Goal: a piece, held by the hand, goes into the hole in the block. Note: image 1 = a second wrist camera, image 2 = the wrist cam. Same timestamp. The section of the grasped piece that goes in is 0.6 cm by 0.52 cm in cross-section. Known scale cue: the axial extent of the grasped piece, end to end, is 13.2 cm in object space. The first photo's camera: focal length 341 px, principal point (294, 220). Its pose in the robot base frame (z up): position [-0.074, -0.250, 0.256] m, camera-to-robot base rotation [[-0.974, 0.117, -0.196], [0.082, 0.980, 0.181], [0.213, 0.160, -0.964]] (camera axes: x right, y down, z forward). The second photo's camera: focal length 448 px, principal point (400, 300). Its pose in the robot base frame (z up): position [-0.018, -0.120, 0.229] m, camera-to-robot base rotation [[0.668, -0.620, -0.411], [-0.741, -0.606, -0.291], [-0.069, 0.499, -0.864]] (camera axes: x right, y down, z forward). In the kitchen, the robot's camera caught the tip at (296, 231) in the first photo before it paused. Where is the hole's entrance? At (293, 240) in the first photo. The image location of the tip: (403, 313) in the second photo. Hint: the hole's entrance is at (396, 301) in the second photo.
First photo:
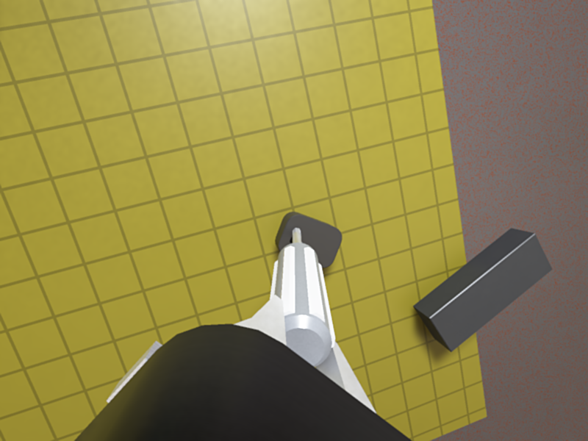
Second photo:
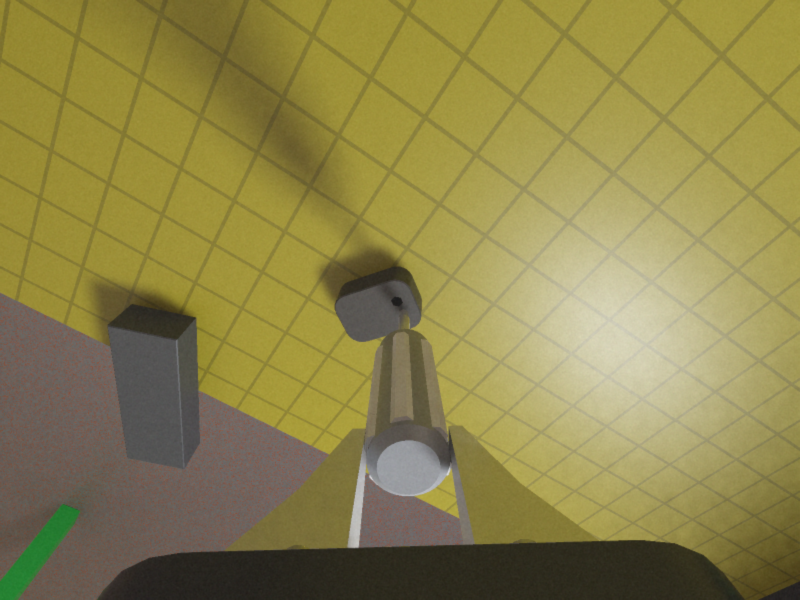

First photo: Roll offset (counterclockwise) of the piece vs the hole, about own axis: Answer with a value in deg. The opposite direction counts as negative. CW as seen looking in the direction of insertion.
-19

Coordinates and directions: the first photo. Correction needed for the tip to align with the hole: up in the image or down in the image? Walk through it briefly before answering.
Tip at (296, 231), hole at (293, 240)
Gap along the axis ≈ 2.2 mm
Pushed straight in, it lands at (296, 230)
Its miss has a component of 9.8 px up in the image
Scale that way ≈ 1.34 px/mm
Offset = 9.8 / 1.34 = 7.3 mm
Answer: Down

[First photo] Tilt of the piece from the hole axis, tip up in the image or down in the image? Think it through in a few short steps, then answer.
Tip at (296, 231)
50 mm back along its center line: (297, 258)
If it were straight, that would be at (315, 247)
The difference has a component of 10.3 px down in the image
At about 1.66 px/mm, that's 10.3 / 1.66 = 6.2 mm
Its rear end leans asin(6.2 / 50) = 7° that way, so its tip points up in the image
Answer: Up

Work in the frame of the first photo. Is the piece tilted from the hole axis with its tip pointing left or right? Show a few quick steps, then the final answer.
Tip at (296, 231)
50 mm back along its center line: (297, 258)
If it were straight, that would be at (315, 247)
The difference has a component of 17.5 px left
At about 1.66 px/mm, that's 17.5 / 1.66 = 10.5 mm
Its rear end leans asin(10.5 / 50) = 12° that way, so its tip points right
Answer: Right
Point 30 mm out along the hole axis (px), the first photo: (303, 250)
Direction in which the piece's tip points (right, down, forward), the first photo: [0.00, -0.28, 0.96]
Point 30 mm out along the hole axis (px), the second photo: (392, 332)
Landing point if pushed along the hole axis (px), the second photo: (403, 311)
